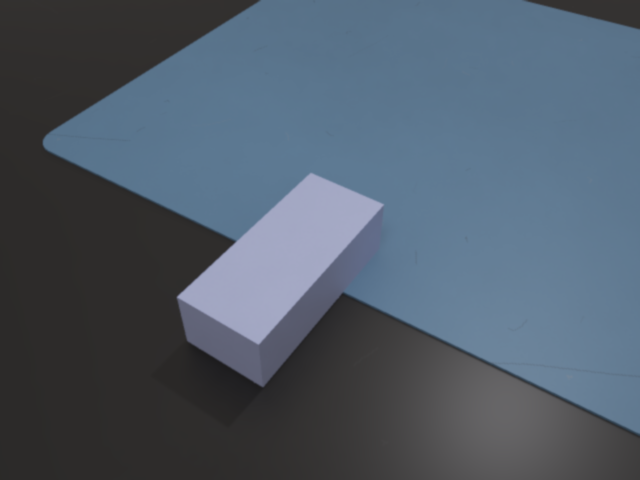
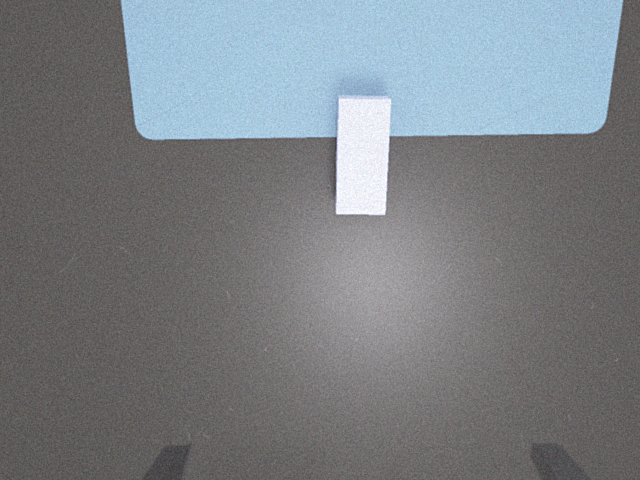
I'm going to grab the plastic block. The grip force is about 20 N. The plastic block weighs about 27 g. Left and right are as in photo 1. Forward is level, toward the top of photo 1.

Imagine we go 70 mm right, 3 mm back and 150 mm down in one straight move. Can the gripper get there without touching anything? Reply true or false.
true
